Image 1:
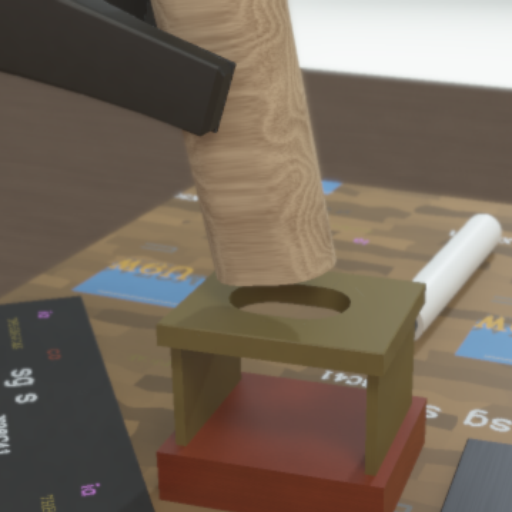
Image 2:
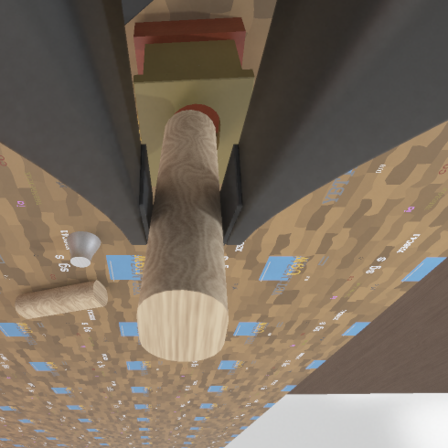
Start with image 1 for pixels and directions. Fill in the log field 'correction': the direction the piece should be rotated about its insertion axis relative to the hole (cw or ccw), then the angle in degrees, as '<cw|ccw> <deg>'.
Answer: ccw 2
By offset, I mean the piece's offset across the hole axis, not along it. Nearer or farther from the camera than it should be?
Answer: nearer
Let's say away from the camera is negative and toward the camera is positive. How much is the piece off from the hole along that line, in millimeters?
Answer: +2.0 mm
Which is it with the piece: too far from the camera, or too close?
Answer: Too close to the camera, 2.0 mm.
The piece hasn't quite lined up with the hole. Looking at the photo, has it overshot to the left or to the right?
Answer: It has overshot to the left.
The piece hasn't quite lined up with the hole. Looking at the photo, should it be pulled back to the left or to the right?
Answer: It should be pulled back to the right.
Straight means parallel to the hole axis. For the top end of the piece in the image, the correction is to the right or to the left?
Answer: right
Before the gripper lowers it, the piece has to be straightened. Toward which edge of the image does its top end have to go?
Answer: Right
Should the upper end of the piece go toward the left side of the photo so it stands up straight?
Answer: No
